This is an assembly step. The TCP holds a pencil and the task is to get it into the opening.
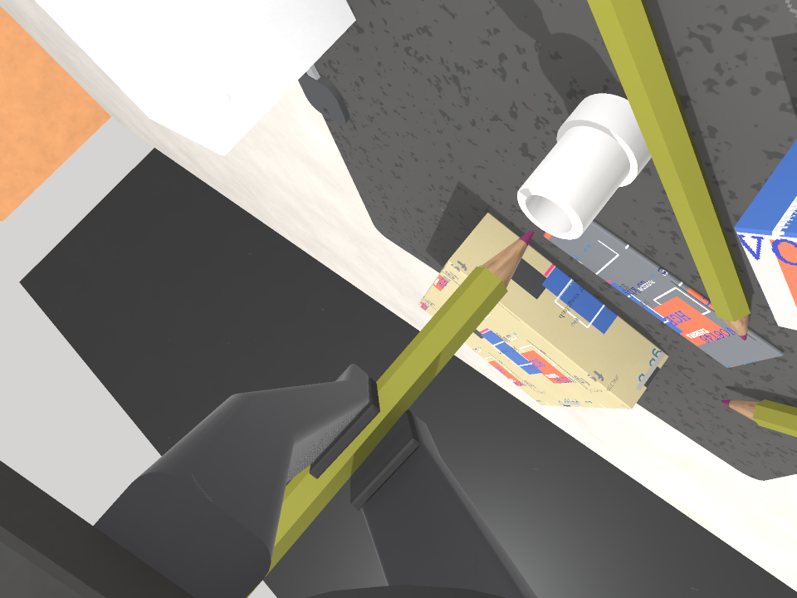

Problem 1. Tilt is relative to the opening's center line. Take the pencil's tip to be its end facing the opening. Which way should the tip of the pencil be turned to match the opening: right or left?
Left
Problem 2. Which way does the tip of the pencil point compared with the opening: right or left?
Right
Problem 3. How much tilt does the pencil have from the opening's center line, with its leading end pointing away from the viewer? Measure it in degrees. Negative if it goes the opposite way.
-3
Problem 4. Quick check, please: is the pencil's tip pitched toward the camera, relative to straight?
Yes
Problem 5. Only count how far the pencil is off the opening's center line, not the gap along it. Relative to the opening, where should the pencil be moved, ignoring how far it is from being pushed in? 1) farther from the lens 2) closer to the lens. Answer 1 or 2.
2
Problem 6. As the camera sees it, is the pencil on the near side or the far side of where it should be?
the far side
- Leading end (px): (532, 231)
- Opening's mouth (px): (548, 214)
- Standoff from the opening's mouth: 6 mm
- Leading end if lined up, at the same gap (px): (534, 230)
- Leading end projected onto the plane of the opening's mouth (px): (545, 214)
